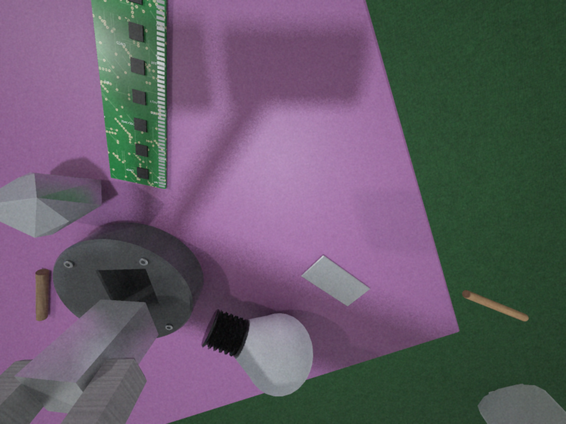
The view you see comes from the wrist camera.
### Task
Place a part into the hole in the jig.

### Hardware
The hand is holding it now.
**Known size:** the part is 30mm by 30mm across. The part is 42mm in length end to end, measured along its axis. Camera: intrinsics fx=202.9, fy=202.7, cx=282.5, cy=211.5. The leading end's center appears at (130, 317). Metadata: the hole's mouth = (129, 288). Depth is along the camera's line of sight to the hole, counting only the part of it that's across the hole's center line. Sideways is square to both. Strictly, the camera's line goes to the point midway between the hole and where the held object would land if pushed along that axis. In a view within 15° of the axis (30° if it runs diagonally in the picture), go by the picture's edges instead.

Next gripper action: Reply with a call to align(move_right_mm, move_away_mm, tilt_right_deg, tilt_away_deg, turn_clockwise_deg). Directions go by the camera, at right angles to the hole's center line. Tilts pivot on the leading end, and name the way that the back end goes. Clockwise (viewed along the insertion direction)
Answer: align(-12.6, -8.2, 4, -4, -1)
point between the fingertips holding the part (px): (86, 367)
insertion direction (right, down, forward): [-0.01, -0.41, 0.91]
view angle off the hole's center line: 54°
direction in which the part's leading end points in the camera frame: [0.09, -0.41, 0.91]
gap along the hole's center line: 10.5 mm
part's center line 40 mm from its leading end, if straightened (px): (73, 392)
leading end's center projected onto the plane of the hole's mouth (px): (140, 304)
